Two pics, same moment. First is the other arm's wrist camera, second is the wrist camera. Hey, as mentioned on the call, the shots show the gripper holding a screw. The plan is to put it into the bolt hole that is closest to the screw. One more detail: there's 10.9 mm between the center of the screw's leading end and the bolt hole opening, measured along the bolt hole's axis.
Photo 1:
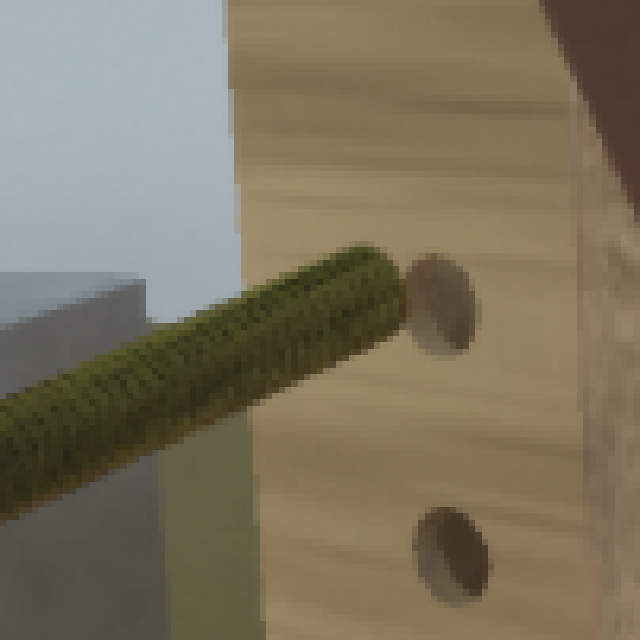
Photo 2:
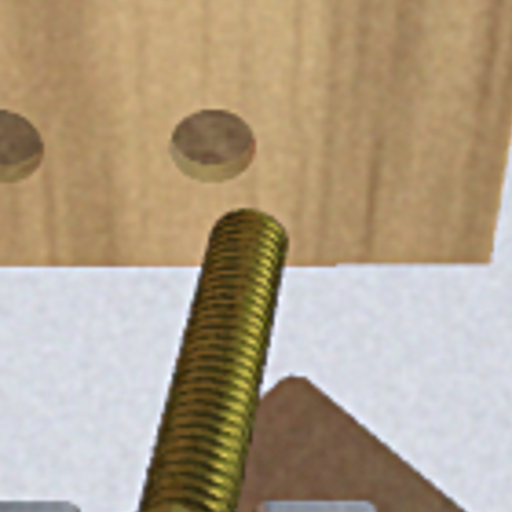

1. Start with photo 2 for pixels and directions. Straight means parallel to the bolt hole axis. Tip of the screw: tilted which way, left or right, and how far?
9° to the right
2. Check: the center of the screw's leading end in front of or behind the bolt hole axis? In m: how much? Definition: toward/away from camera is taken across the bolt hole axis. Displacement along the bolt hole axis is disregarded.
behind, 0.0038 m
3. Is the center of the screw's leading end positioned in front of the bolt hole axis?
no
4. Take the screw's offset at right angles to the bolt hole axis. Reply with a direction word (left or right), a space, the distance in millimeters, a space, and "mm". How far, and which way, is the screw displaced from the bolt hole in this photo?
right 3.2 mm
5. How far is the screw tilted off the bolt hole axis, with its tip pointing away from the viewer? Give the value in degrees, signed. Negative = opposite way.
+1
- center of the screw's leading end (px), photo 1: (375, 290)
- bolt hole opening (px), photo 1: (438, 307)
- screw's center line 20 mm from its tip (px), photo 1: (184, 378)
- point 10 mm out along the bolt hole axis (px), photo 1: (352, 327)
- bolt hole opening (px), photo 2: (212, 146)
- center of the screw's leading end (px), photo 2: (249, 240)
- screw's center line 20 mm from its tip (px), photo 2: (218, 372)
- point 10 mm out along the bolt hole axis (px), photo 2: (214, 203)
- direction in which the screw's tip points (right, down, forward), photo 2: [0.16, -0.68, 0.72]
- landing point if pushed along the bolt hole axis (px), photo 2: (245, 177)
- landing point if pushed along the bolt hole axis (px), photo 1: (469, 269)
